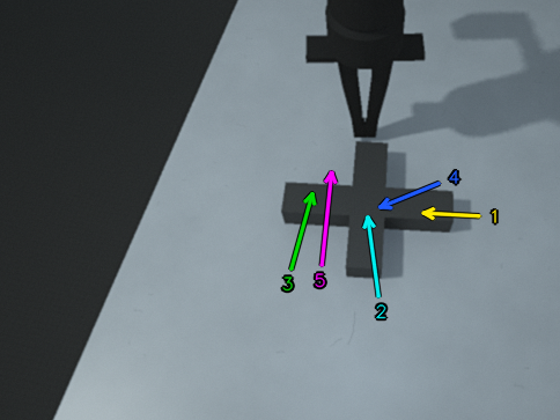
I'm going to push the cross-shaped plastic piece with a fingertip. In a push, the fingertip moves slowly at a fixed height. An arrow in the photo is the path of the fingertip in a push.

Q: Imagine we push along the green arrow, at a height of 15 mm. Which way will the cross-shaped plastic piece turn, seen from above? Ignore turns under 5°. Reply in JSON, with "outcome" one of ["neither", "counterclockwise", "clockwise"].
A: {"outcome": "clockwise"}
